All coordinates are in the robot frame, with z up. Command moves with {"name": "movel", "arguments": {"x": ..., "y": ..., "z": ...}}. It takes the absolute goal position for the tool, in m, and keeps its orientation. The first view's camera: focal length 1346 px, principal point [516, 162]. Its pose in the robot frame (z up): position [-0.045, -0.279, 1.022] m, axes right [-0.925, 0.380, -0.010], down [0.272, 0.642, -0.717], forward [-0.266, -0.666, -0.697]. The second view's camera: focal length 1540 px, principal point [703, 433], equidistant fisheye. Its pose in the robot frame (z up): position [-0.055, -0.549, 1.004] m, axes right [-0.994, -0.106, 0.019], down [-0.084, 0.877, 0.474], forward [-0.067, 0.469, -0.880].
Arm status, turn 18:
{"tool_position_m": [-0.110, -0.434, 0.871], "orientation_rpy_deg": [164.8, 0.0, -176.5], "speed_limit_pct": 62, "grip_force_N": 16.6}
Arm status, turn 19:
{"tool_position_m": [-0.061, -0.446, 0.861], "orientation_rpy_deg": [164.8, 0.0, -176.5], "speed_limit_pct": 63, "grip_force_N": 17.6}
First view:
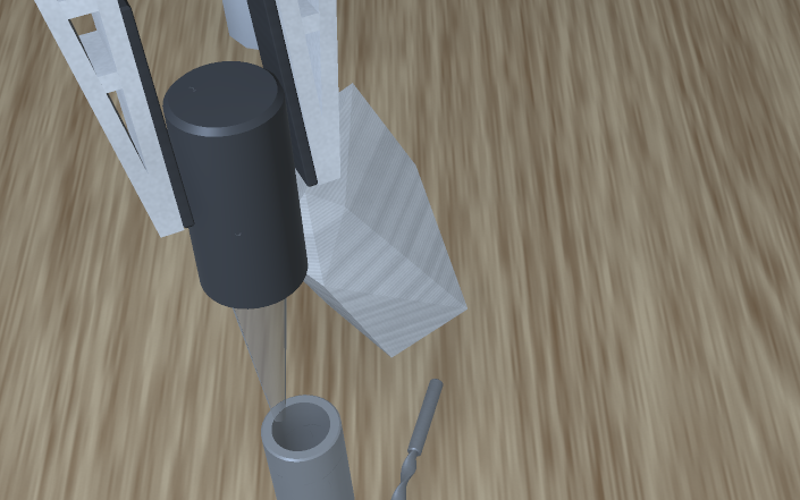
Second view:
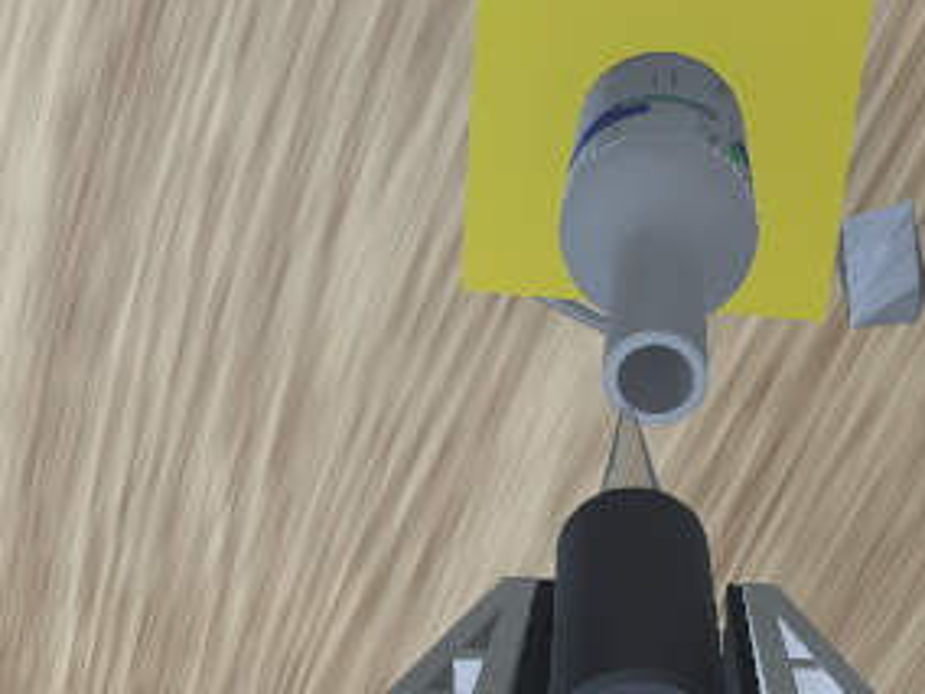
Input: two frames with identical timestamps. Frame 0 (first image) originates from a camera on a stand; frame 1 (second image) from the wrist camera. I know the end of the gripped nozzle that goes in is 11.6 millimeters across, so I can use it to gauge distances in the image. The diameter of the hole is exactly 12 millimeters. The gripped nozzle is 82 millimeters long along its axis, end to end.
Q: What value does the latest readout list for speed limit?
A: 63%

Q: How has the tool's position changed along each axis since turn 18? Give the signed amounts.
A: [0.049, -0.012, -0.010]
